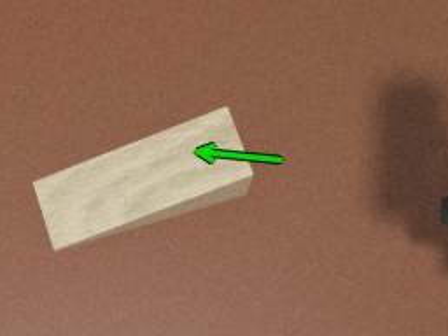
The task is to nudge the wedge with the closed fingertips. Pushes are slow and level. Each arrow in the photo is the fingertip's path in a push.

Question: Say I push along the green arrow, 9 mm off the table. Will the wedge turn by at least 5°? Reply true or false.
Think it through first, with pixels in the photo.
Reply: The push goes from (280, 160) to (198, 151).
In the photo, it goes mostly left.
The center of mass is at (166, 174).
The push's line passes above the center of mass.
Pushing left, above the center of mass, turns it counterclockwise.
Answer: true
